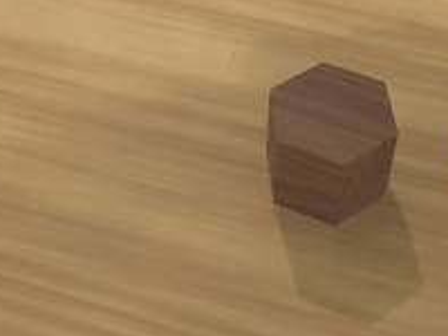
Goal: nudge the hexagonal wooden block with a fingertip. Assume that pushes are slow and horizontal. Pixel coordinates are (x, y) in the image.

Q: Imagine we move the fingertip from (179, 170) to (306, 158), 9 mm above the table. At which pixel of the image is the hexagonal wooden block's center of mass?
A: (328, 143)

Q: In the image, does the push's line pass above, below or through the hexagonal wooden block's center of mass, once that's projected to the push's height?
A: Through it

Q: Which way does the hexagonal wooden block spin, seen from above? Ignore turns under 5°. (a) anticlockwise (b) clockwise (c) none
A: c
